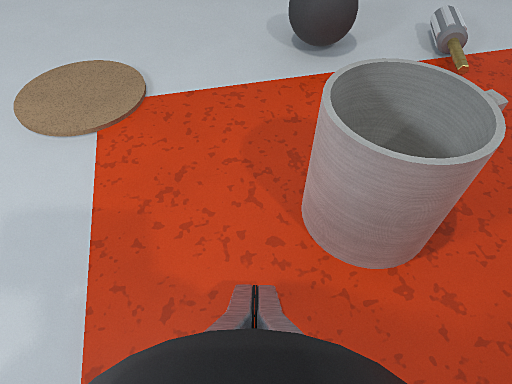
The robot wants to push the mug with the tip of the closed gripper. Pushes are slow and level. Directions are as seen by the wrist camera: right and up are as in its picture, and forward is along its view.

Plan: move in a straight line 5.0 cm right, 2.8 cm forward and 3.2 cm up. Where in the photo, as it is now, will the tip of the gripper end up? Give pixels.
(344, 223)

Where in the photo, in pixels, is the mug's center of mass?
(387, 172)

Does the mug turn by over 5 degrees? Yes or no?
No

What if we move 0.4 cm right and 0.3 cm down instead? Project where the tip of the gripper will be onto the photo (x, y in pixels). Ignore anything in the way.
(262, 303)
